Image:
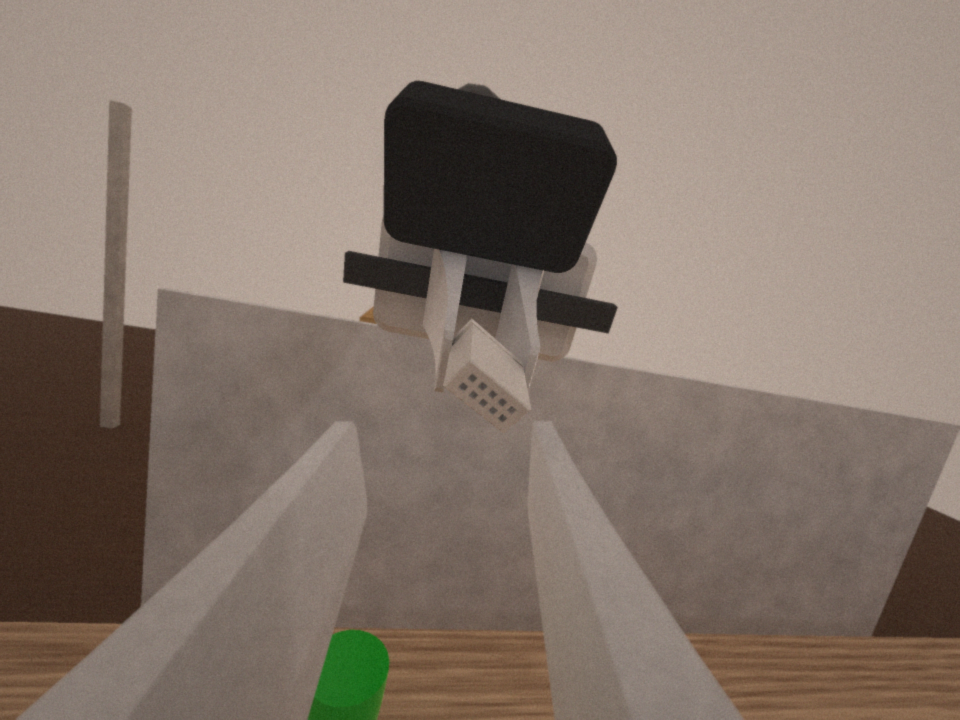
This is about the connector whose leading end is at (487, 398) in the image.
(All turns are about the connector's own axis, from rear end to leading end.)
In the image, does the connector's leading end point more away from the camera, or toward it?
Toward
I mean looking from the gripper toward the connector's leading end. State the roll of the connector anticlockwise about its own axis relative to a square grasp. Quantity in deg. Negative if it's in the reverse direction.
31
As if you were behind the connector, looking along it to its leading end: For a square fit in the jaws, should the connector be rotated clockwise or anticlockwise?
Clockwise
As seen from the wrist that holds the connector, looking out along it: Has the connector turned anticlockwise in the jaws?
Yes
